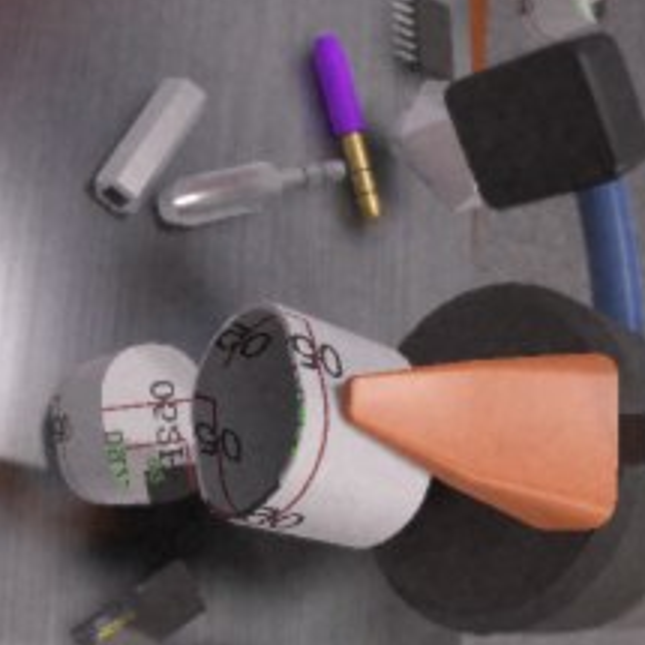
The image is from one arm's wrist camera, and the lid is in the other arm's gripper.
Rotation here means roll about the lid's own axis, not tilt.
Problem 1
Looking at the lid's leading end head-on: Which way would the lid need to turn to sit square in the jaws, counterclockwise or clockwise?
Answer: Clockwise
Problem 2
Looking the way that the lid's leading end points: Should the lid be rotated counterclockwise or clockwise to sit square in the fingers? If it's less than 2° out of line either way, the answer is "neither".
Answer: Counterclockwise
